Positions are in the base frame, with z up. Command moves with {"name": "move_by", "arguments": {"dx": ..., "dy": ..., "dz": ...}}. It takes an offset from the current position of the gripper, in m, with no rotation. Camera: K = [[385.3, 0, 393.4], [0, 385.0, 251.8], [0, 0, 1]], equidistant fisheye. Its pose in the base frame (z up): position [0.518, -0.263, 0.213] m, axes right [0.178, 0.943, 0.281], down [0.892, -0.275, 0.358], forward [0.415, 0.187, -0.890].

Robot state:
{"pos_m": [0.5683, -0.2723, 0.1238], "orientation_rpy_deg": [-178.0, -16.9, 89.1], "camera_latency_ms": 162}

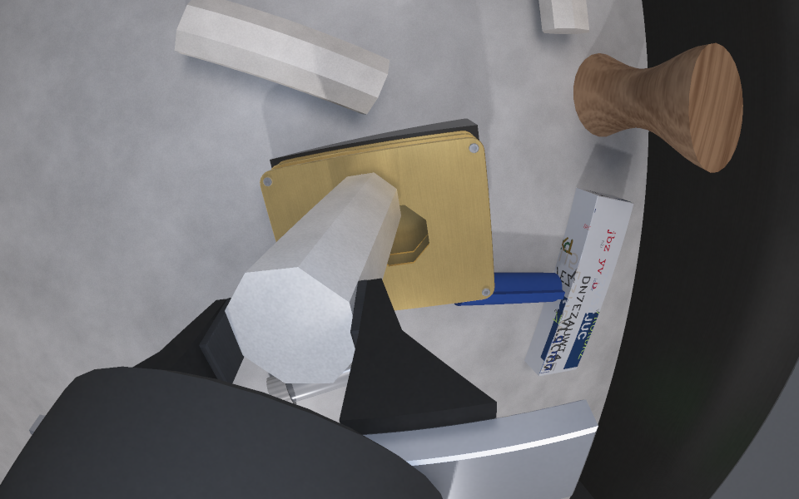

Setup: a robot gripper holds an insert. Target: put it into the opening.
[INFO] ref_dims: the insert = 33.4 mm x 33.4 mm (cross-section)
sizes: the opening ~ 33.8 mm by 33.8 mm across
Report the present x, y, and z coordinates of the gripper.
[0.5683, -0.2723, 0.1238]

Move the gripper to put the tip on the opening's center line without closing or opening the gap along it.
{"name": "move_by", "arguments": {"dx": 0.0206, "dy": 0.0108, "dz": 0.0038}}
